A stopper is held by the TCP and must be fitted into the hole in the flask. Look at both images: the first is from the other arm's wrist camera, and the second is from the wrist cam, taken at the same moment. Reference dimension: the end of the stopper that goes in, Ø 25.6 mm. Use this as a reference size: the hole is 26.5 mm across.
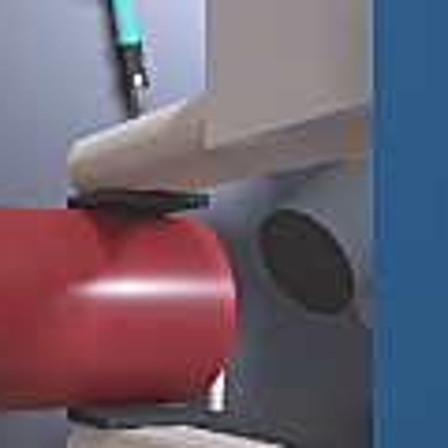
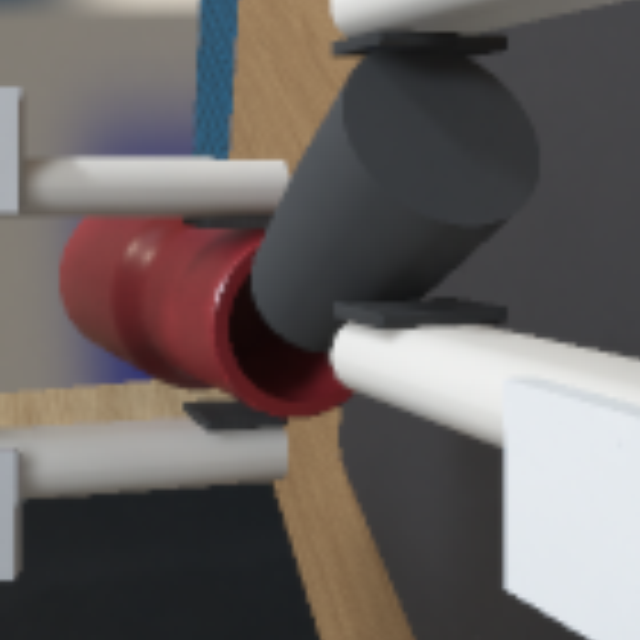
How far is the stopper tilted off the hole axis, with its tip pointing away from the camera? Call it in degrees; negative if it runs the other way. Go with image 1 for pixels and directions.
-3

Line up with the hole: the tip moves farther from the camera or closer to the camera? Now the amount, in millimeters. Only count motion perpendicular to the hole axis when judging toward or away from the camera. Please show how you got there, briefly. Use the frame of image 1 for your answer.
Image 1: tip at (304, 262), hole at (180, 309)
Image 2: tip at (317, 287), hole at (302, 324)
Let g be the gap along the axis, d the offset away from image 1's camera, and s the offset downward in image 1
s ≈ -8.3 mm
In image 1 it looks 21.9 mm out along the axis: 0.83 g - 0.56 d - 0.02 s = 21.9
In image 2 it looks 0.7 mm out along the axis: 0.39 g + 0.87 d + 0.3 s = 0.7
Solving: g = 22.0 mm, d = -6.2 mm
So: farther, 6.2 mm

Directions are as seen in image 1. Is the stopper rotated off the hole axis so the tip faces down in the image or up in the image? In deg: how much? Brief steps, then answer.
Tip at (304, 262)
10 mm back along its center line: (340, 235)
If it were straight, that would be at (347, 264)
The difference has a component of 28.3 px up in the image
At about 5.52 px/mm, that's 28.3 / 5.52 = 5.1 mm
Its rear end leans asin(5.1 / 10) = 31° that way, so its tip points down in the image
So: down, 31°

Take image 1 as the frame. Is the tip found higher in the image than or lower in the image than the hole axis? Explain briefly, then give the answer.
Tip at (304, 262), hole at (180, 309)
Gap along the axis ≈ 22.1 mm
Pushed straight in, it lands at (201, 260)
Its miss has a component of 49.2 px up in the image
Scale that way ≈ 5.9 px/mm
Offset = 49.2 / 5.9 = 8.3 mm
So: higher
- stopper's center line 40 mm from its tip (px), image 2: (429, 146)
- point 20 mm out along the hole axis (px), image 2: (350, 338)
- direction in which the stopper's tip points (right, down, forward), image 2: [-0.35, 0.53, 0.77]
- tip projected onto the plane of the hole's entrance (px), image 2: (267, 277)

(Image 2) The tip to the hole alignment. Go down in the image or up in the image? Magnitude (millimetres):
down, 6.2 mm

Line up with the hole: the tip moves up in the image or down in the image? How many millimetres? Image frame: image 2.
down, 6.2 mm
